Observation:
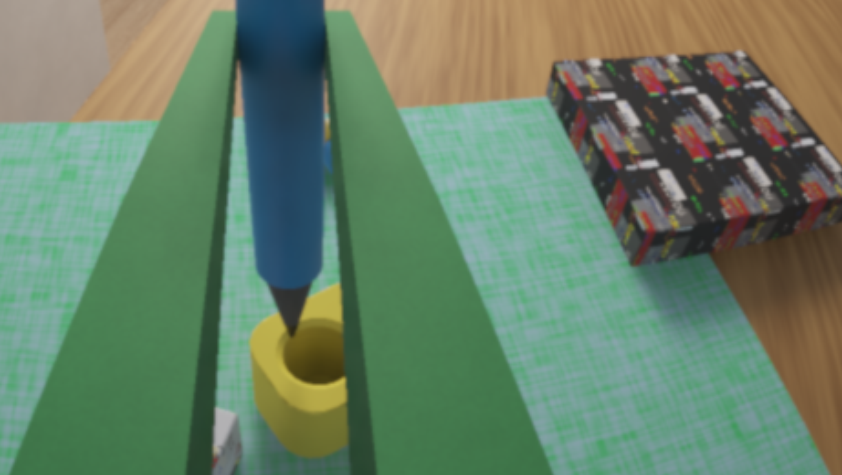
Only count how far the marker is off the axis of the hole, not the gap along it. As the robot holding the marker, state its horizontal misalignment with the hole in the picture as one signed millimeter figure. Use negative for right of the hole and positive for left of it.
+8.2 mm

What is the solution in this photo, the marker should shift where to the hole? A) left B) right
B

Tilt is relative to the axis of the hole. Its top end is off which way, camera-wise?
Away from the camera.

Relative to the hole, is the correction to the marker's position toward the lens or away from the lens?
Toward the lens

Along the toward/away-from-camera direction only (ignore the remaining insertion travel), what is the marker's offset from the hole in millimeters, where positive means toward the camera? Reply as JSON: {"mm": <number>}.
{"mm": -1.2}
